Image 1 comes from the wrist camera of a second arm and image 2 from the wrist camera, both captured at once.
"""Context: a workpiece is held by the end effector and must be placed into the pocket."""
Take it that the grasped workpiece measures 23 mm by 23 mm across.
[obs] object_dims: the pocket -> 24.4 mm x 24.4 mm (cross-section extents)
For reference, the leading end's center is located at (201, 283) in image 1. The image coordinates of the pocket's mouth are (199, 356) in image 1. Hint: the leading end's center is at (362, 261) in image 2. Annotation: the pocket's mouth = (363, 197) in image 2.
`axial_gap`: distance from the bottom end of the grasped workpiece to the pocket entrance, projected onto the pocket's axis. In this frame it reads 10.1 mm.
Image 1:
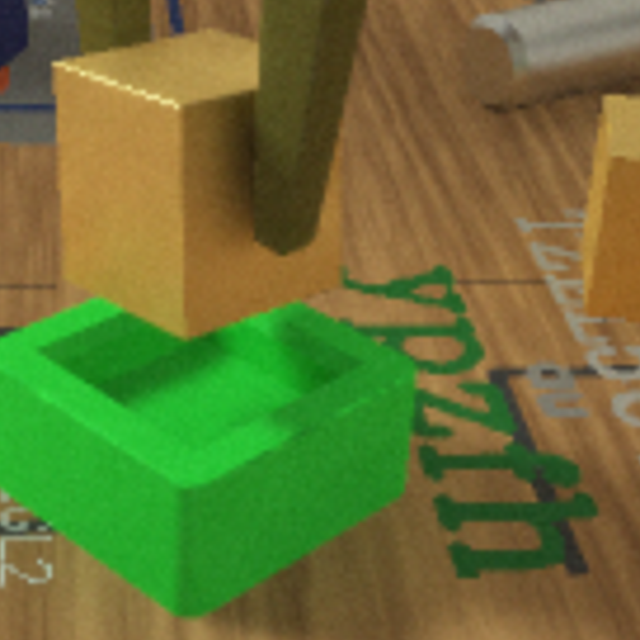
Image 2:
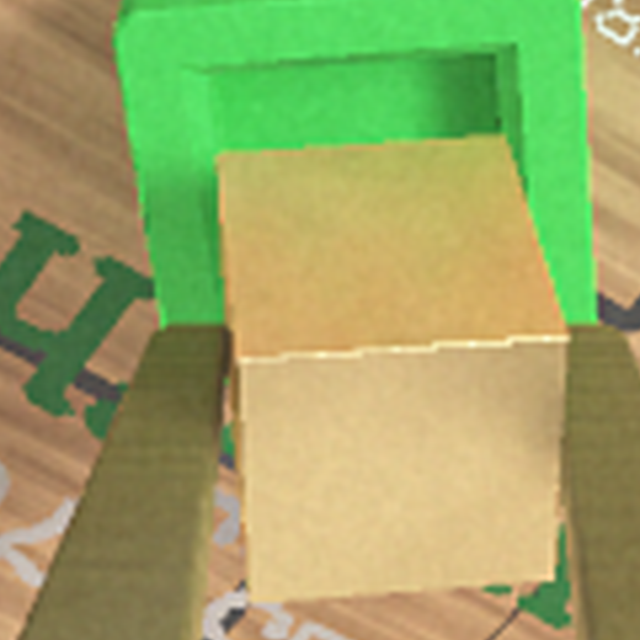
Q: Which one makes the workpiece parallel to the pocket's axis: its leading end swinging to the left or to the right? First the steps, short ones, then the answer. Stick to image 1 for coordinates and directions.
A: Leading end at (201, 283)
20 mm back along its center line: (198, 118)
If it were straight, that would be at (207, 125)
The difference has a component of 9.0 px to the left
At about 8.9 px/mm, that's 9.0 / 8.9 = 1.0 mm
Its rear end leans asin(1.0 / 20) = 3° that way, so its leading end points to the right
Answer: Left
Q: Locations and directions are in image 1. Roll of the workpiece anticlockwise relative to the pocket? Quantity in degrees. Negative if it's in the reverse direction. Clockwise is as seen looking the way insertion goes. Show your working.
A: Across its leading end, its midline runs from (122, 309) to (275, 259)
Matched to the pocket, that would run from (127, 311) to (269, 257)
So it's rolled about 5° clockwise
Answer: -5
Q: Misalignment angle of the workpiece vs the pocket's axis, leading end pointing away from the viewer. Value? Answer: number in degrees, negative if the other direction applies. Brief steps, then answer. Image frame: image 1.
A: If it were straight, the workpiece would be seen about 61° from end-on
It's seen about 68° from end-on
Its rear end leans 68 - 61 = 7° away from the viewer, so its leading end points toward the viewer
Answer: -7
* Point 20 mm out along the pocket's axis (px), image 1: (205, 206)
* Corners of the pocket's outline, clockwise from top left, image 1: (56, 351), (203, 286), (343, 362), (196, 438)
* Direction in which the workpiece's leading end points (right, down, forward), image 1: [0.01, 0.93, 0.37]
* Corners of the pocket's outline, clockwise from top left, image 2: (204, 85), (496, 62), (513, 304), (240, 322)
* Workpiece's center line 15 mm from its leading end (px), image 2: (384, 376)
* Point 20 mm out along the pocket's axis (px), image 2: (361, 334)
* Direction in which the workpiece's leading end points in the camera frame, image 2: [-0.08, -0.52, 0.85]
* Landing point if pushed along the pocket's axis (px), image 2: (363, 195)
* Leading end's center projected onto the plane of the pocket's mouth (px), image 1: (198, 357)
